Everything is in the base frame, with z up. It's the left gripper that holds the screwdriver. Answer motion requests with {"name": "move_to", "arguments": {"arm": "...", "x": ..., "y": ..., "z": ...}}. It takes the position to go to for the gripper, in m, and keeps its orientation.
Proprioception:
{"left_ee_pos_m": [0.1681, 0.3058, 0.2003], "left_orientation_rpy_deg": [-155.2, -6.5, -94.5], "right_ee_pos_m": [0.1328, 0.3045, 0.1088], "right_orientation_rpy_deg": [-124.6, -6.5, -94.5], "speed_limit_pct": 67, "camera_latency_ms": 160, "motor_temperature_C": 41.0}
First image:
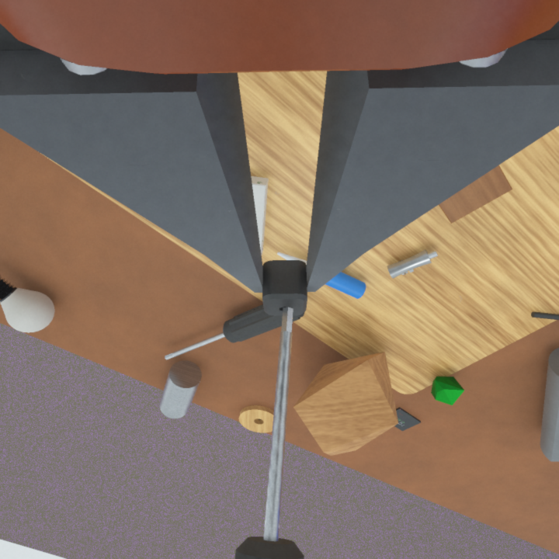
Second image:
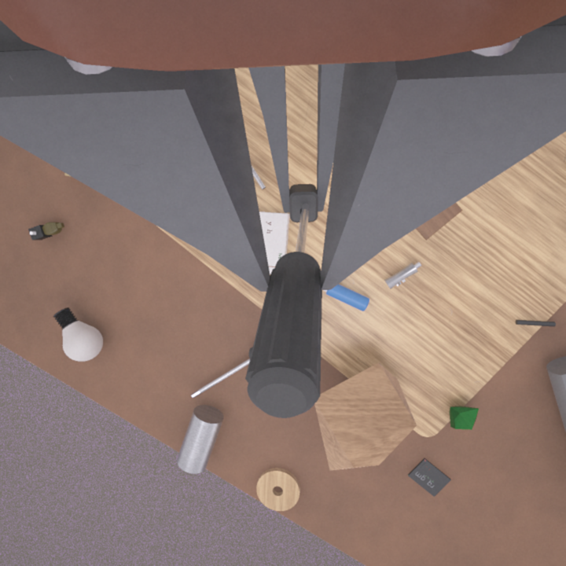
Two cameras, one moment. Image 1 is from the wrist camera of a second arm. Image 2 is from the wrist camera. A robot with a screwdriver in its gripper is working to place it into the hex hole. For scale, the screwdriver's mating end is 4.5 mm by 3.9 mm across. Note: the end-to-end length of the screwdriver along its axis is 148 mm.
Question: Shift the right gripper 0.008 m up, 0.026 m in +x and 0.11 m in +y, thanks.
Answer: {"name": "move_to", "arguments": {"arm": "right", "x": 0.1588, "y": 0.4145, "z": 0.1168}}
